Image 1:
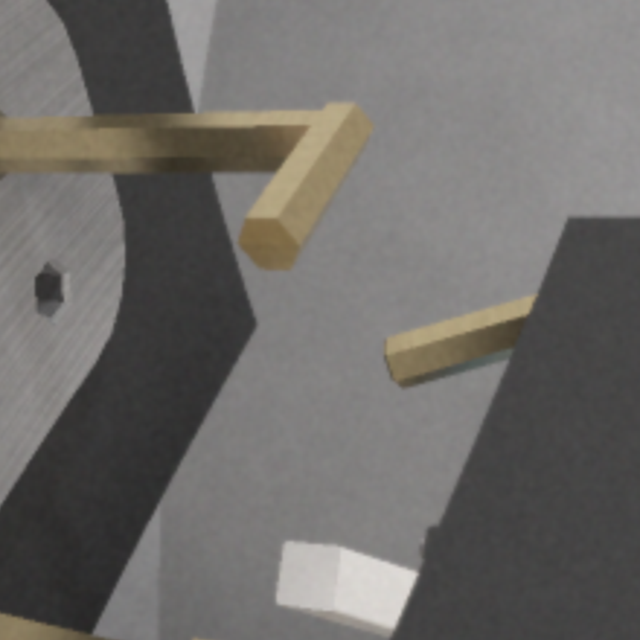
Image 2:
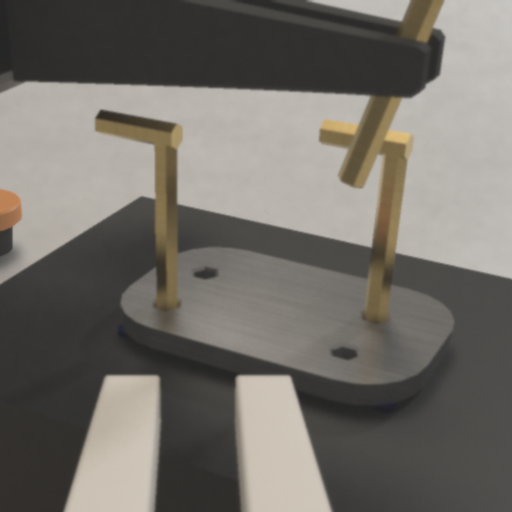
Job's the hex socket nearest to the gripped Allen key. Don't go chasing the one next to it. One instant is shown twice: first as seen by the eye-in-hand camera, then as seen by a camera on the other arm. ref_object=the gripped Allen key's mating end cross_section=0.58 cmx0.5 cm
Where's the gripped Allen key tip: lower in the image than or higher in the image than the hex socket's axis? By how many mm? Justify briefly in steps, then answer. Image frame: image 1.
Leading end at (391, 364), hex socket at (53, 291)
Gap along the axis ≈ 42.0 mm
Pushed straight in, it lands at (74, 343)
Its miss has a component of 50.0 px toward the bottom of the picture
Scale that way ≈ 8.46 px/mm
Offset = 50.0 / 8.46 = 5.9 mm
So: Lower, 5.9 mm
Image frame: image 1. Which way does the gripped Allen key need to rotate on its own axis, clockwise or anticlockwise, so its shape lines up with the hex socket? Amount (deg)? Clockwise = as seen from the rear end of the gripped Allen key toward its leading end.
Clockwise, 2 degrees
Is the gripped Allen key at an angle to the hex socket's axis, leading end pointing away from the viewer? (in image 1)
No
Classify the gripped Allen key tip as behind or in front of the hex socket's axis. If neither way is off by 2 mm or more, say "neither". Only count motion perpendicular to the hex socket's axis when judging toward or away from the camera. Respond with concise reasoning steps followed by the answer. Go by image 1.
Image 1: leading end at (391, 364), hex socket at (53, 291)
Image 2: leading end at (349, 183), hex socket at (344, 351)
Let g be the gap along the axis, d the offset away from image 1's camera, and s the offset downward in image 1
s ≈ 5.9 mm
In image 1 it looks 36.0 mm out along the axis: 0.79 g + 0.61 d - 0.02 s = 36.0
In image 2 it looks 32.9 mm out along the axis: 0.87 g - 0.43 d - 0.26 s = 32.9
Solving: g = 42.0 mm, d = 4.8 mm
So: Behind
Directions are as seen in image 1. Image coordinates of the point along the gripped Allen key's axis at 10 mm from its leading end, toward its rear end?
(479, 339)
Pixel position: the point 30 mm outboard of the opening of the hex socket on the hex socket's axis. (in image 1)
(273, 303)
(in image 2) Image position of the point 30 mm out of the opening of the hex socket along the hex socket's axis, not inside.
(358, 226)
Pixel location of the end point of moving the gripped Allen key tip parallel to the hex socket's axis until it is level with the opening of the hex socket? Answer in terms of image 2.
(331, 366)
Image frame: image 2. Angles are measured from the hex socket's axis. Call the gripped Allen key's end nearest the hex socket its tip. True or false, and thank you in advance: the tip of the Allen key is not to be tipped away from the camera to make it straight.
False
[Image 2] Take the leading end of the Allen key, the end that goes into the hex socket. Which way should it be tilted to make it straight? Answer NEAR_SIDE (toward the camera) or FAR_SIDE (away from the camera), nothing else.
FAR_SIDE
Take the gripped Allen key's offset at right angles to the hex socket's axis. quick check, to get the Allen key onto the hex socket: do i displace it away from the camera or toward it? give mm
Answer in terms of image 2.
away from the camera, 7.2 mm
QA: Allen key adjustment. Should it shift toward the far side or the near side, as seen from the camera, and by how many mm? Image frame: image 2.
Far side, 7.2 mm
